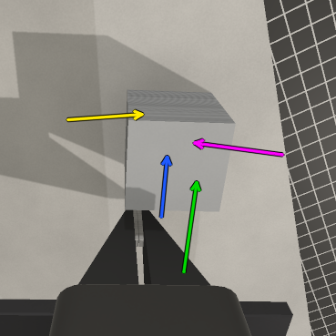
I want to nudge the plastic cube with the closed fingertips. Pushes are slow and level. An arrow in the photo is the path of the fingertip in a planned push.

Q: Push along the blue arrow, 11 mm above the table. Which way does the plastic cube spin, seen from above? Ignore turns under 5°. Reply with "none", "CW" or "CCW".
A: none

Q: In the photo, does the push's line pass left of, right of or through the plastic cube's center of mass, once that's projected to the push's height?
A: Through it

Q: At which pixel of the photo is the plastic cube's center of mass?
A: [170, 147]

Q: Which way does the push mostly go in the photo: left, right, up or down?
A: up

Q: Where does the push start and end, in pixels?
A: From [161, 216] to [167, 156]
